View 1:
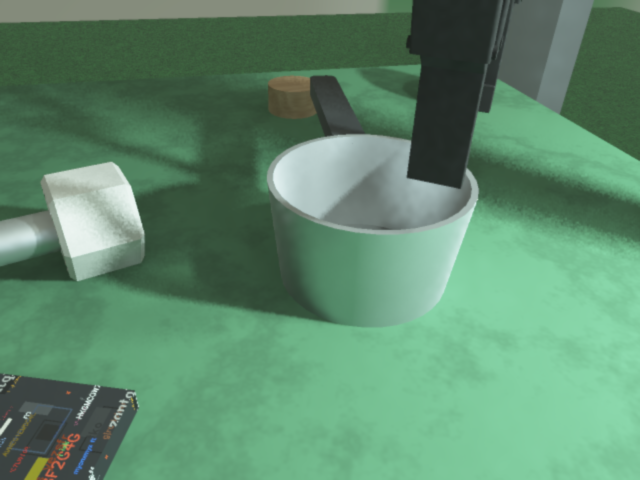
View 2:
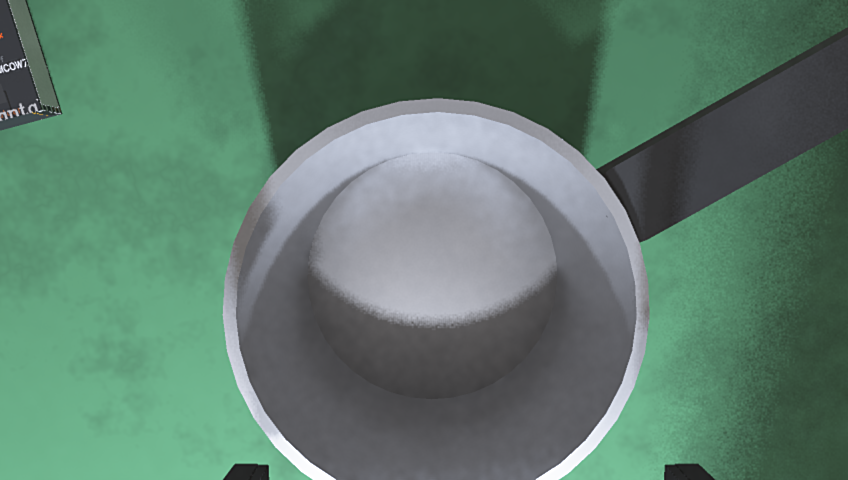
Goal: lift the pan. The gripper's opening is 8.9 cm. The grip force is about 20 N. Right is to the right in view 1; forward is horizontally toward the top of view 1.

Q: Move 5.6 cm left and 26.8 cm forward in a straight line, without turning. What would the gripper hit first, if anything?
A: Nothing
